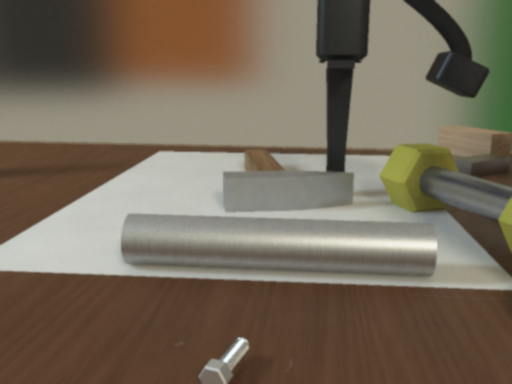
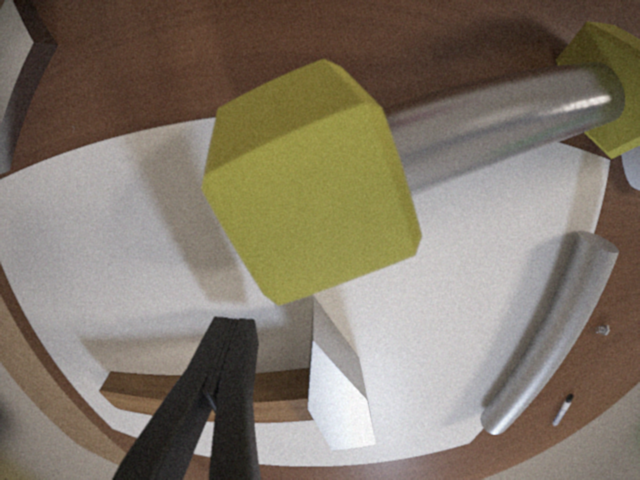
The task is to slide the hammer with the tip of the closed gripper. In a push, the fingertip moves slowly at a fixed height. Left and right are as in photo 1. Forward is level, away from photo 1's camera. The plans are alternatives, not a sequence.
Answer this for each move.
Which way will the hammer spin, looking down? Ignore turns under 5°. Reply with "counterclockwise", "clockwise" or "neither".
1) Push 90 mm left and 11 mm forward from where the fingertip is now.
counterclockwise
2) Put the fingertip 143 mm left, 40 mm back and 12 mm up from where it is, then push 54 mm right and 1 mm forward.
neither
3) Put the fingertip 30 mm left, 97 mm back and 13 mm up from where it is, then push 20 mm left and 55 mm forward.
neither
